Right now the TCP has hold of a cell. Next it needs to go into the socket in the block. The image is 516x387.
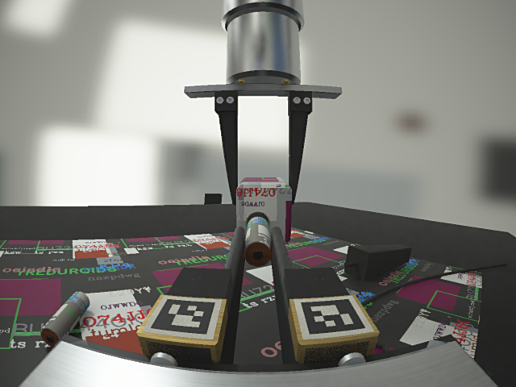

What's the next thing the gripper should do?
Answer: It's lined up and straight, so slide it straight in.
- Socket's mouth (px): [258, 223]
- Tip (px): [258, 226]
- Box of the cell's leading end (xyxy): [247, 216, 268, 236]
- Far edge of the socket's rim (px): [258, 234]
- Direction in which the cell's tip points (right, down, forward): [0.00, -0.15, 0.99]
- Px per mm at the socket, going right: 1.4
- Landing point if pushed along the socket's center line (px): [258, 223]
